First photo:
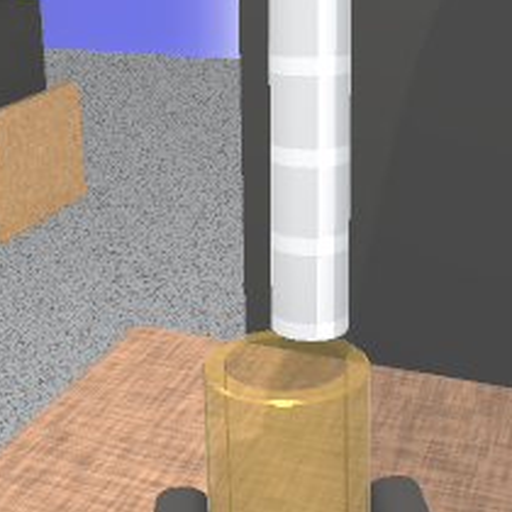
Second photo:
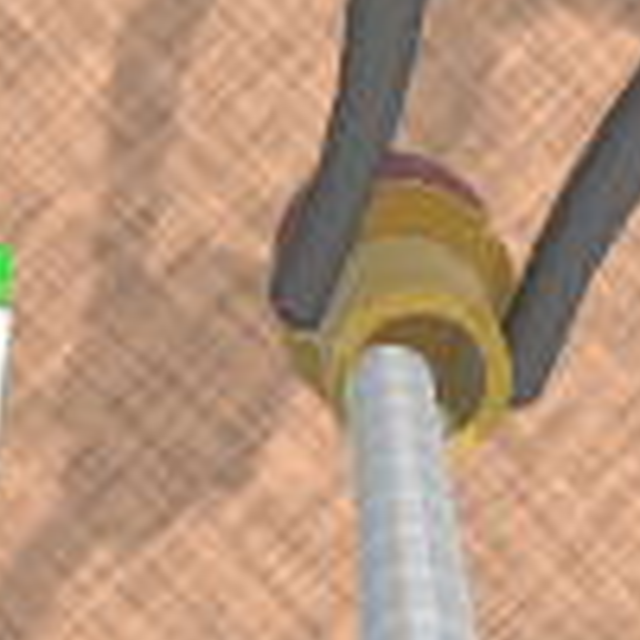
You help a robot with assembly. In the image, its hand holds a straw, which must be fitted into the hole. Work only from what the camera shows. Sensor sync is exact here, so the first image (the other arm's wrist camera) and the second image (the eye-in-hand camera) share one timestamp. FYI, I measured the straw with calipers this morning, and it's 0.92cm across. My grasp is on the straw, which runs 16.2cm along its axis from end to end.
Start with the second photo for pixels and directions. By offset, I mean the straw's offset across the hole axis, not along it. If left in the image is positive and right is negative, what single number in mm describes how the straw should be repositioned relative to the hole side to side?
-3.3 mm
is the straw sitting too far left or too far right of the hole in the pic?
too far left
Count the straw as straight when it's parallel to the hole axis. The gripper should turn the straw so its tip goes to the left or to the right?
So the tip goes to the left.
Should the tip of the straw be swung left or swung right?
It should be swung left.
